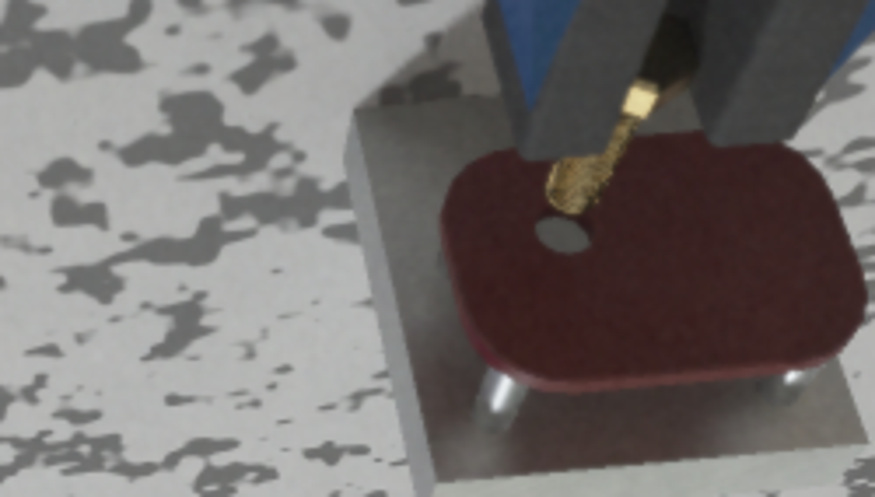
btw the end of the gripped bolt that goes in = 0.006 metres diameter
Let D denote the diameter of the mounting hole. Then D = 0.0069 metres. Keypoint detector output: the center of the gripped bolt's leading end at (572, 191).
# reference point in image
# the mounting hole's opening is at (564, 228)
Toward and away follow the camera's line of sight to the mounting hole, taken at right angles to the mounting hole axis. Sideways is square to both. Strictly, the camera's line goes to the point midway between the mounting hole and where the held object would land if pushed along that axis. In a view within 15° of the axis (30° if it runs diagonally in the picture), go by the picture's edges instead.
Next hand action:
Tilt the gripped bolt's tail end 2° left and 6° to the far side, pivoting on its tip. Move the gripped bolt 1 mm right and 1 mm to the far side. Then push it straight in.
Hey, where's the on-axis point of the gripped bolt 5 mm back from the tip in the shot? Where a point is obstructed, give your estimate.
(583, 169)
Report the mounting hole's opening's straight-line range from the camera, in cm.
20.3 cm
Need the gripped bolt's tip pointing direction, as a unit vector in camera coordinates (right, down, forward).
[0.05, 0.37, 0.93]
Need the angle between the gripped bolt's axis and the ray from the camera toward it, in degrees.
32°
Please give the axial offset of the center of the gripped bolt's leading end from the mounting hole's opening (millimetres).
8 mm
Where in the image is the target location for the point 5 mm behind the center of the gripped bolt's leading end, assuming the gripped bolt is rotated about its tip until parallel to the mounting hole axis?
(583, 164)
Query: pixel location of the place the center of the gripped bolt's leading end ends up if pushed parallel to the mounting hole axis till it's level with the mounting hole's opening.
(554, 233)
